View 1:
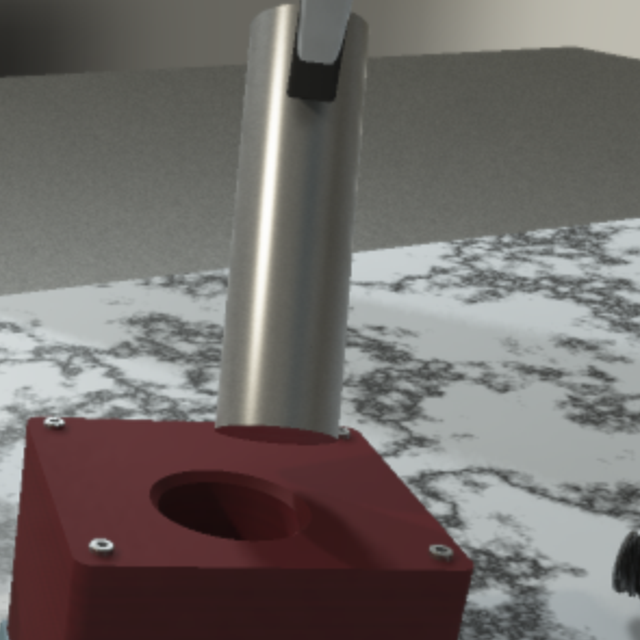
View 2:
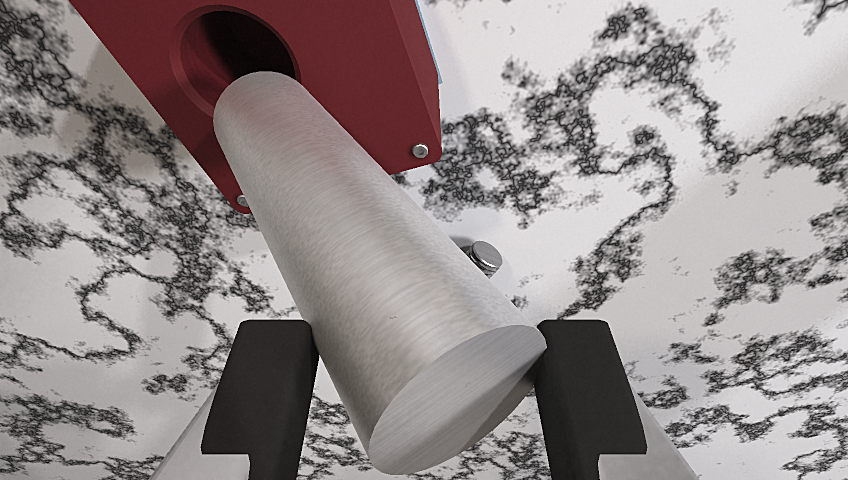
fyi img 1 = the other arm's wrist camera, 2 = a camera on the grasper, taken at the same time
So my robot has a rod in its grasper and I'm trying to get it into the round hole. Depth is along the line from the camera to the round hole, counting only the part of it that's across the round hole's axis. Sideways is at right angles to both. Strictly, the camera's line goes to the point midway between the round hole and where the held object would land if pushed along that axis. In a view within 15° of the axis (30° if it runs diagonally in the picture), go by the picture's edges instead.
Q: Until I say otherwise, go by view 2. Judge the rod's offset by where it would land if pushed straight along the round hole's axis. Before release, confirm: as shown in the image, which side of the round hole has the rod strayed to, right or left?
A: Right
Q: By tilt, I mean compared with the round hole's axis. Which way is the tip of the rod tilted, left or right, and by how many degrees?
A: Left, 20.3 degrees
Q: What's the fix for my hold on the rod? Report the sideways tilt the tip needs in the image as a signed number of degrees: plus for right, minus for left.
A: 20.3°
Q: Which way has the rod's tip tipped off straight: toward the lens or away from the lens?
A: Away from the lens, by 22.4°.
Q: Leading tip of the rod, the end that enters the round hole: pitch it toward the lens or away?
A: Toward the lens
